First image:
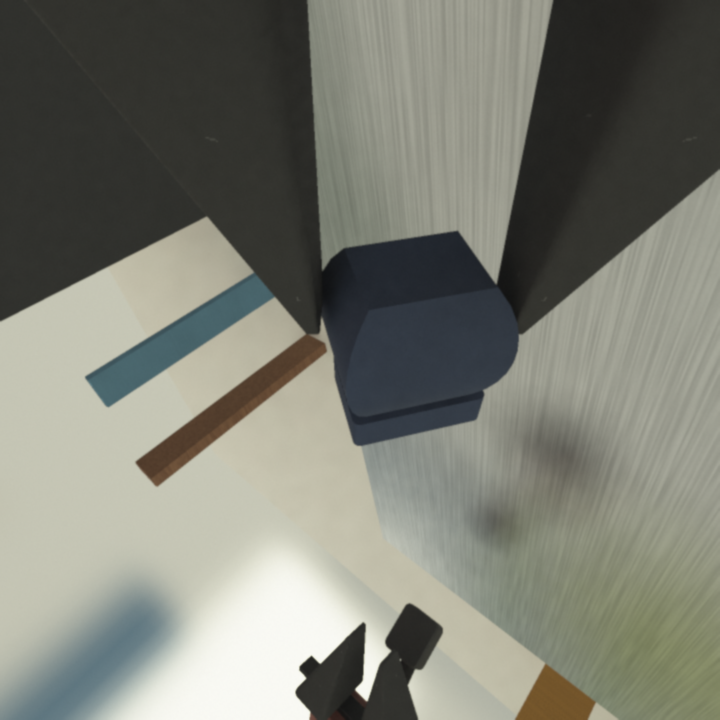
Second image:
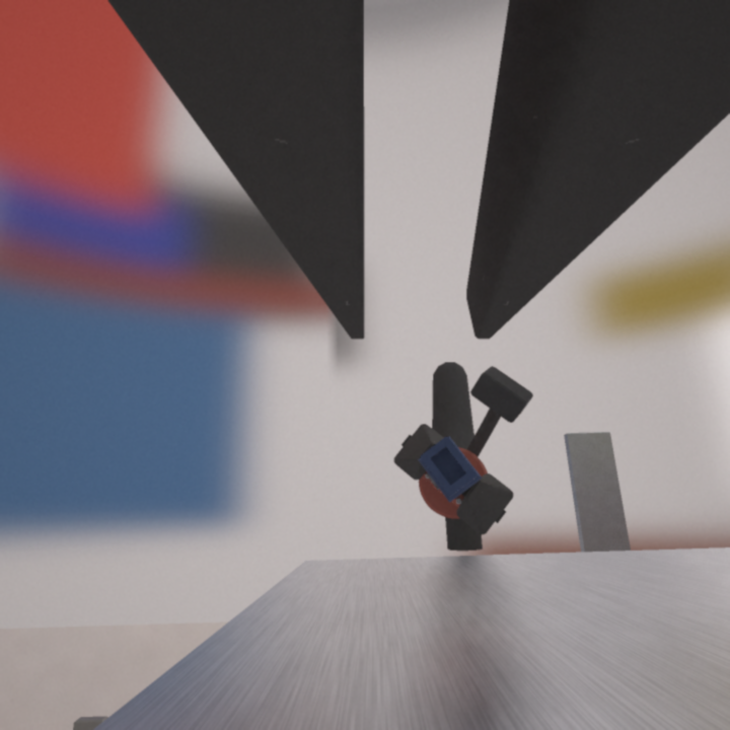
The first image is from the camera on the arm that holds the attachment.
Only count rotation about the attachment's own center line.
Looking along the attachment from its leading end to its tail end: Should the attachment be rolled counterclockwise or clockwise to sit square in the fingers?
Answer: counterclockwise

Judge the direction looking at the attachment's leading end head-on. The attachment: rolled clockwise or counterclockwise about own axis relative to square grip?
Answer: clockwise

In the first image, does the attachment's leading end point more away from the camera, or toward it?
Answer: away

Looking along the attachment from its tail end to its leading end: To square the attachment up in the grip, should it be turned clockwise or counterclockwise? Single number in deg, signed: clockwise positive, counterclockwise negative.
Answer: 14

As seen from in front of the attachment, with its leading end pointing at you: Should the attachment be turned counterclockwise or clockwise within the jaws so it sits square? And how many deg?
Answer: counterclockwise, 14 deg
